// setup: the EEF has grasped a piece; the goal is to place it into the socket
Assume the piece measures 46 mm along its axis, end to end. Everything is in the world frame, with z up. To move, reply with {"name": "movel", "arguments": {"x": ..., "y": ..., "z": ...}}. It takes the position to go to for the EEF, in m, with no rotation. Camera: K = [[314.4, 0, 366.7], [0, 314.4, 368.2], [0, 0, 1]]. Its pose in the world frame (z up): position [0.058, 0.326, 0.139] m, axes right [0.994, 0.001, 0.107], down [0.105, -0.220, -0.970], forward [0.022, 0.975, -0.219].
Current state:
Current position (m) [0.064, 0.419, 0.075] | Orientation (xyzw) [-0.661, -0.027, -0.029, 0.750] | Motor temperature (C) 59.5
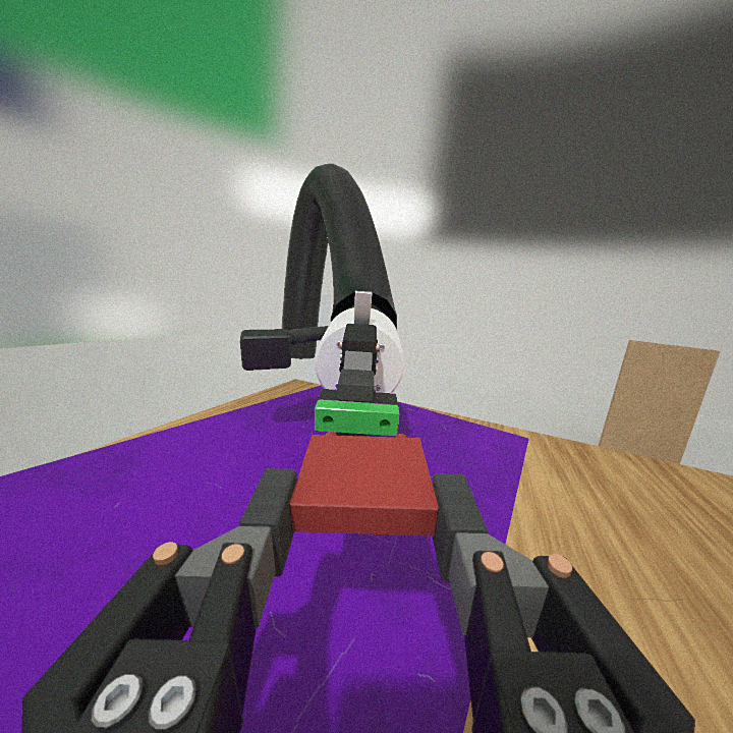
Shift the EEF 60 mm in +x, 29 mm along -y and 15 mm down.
{"name": "movel", "arguments": {"x": 0.124, "y": 0.390, "z": 0.060}}
